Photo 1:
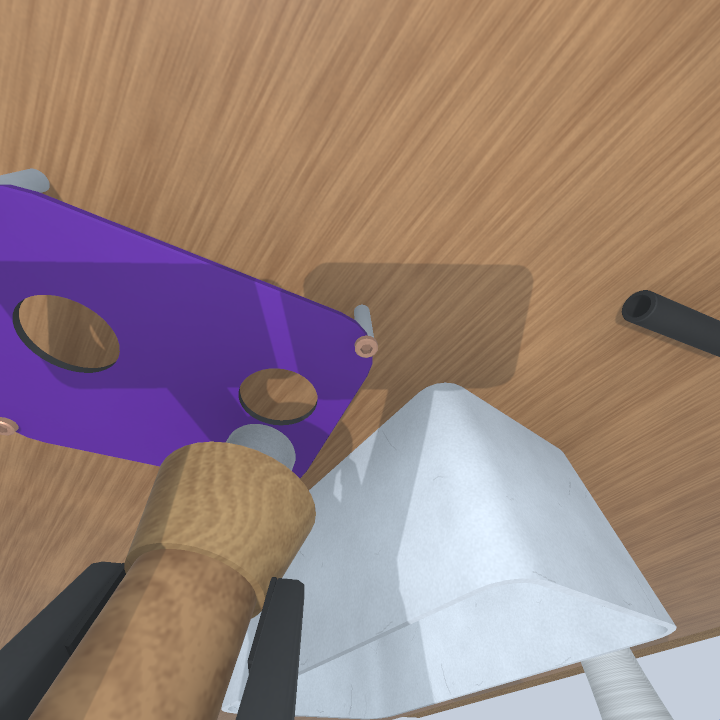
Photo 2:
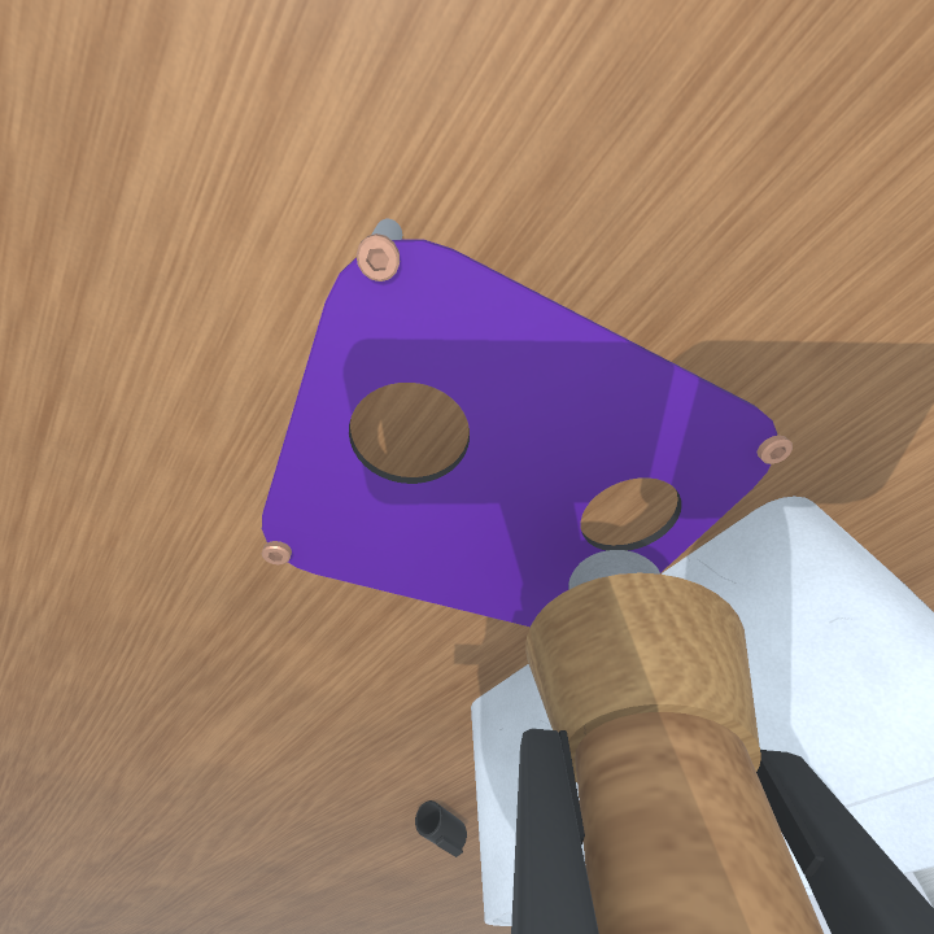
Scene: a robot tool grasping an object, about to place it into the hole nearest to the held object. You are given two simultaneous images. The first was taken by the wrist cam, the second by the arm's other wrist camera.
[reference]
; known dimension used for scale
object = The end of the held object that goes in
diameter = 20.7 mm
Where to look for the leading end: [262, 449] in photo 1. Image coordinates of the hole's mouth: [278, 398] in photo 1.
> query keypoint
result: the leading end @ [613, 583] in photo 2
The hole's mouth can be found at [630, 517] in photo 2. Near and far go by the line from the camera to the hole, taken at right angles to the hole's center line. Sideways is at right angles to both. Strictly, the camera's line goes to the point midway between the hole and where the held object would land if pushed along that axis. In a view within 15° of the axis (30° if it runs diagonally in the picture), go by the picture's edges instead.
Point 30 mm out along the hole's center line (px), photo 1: [261, 487]
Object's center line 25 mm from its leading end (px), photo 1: [225, 525]
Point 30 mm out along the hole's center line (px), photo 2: [689, 632]
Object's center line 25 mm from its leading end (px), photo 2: [638, 681]
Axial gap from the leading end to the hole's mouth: 9.9 mm
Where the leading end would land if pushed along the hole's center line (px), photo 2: [601, 550]
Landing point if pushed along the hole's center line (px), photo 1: [267, 424]

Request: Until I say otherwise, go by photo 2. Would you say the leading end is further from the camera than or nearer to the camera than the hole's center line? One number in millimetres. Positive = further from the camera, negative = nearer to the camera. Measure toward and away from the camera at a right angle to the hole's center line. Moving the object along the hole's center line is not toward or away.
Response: 7.6

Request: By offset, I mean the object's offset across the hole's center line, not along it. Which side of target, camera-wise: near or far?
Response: Far.

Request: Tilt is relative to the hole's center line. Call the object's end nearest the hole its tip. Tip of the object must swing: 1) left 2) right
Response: 1

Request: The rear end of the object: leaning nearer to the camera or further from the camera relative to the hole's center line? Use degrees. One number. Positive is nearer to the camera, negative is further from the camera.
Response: 11.1

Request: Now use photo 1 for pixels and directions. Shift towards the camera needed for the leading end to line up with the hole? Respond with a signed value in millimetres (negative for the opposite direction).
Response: 12.0

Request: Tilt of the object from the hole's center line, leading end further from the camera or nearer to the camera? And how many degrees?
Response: 4.7° further

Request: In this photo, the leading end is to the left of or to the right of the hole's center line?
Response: Left

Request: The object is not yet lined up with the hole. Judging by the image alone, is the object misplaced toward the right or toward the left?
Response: Toward the left

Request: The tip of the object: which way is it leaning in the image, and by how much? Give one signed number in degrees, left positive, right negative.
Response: -11.2°

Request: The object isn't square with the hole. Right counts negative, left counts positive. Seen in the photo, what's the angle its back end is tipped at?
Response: 11.2°
